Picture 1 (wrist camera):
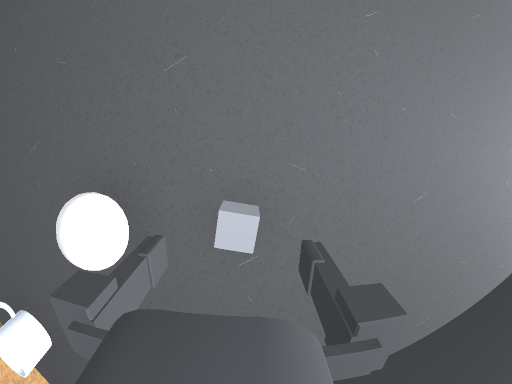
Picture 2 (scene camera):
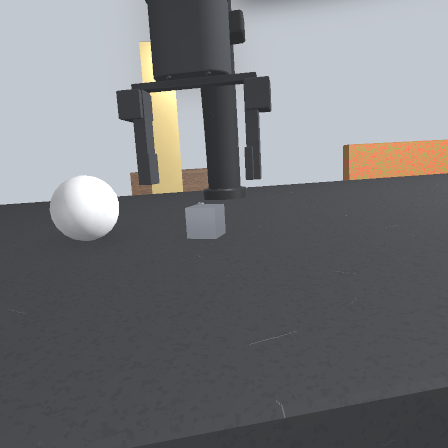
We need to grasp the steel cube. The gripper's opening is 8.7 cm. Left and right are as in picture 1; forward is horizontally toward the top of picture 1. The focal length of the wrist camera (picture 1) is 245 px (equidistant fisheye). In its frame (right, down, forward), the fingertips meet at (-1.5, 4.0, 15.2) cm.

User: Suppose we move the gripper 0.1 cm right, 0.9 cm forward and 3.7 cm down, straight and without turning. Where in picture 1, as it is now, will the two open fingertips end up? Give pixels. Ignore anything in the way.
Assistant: (181, 220) and (293, 223)

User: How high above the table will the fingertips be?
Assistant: 1.5 cm

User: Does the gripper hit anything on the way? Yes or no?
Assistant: No
